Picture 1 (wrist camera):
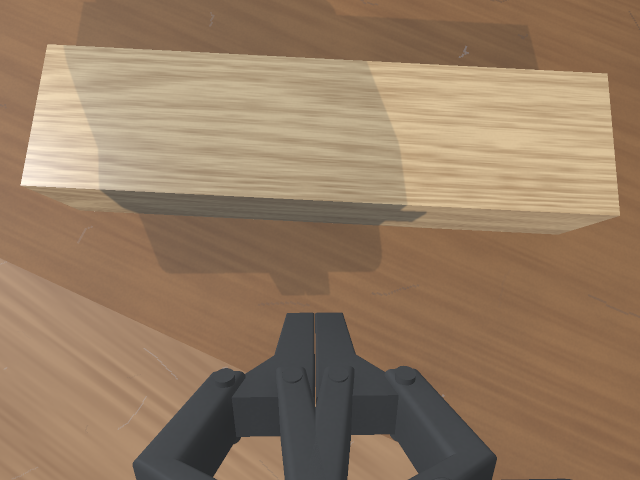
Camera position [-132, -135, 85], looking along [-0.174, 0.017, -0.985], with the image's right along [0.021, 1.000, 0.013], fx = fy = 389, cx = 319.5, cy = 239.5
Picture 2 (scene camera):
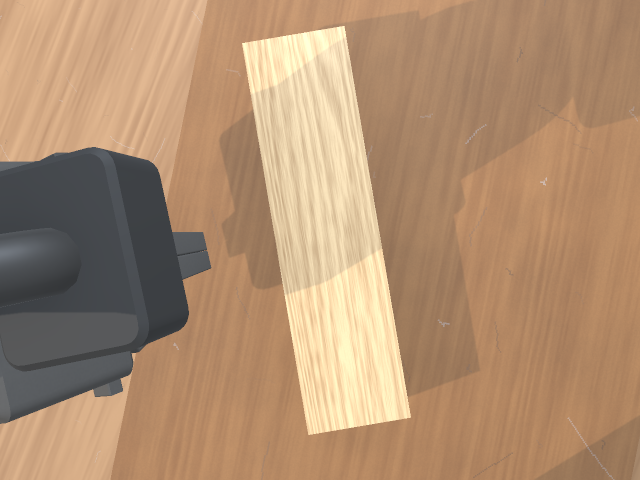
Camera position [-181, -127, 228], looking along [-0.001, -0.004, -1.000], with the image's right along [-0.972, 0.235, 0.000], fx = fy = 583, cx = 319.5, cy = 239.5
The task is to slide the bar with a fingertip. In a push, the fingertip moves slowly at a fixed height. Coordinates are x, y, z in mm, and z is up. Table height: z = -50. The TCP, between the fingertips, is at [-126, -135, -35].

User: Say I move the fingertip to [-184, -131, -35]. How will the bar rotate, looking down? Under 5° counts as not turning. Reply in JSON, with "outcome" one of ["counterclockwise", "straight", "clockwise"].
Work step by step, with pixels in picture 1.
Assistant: The push goes from [314, 329] to [325, 148].
In picture 1, it goes mostly up.
The center of mass is at [323, 147].
The push's line passes through the center of mass.
Pushing up, through the center of mass, slides it with almost no turn.
Answer: {"outcome": "straight"}

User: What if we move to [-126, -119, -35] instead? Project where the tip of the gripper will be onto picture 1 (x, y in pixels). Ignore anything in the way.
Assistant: [367, 328]

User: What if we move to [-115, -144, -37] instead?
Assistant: [284, 365]
